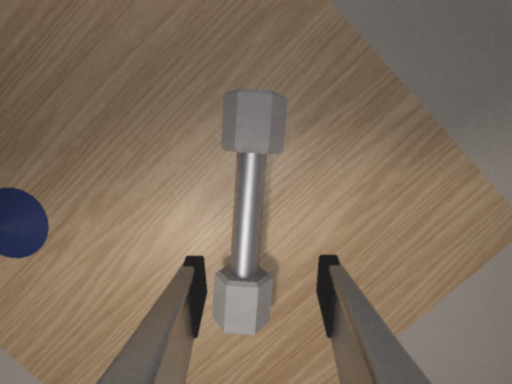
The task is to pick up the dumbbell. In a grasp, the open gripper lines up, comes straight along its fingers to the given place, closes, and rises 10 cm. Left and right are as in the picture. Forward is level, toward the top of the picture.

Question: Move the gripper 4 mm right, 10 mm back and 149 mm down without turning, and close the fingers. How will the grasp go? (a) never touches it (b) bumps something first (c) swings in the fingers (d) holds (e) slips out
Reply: b
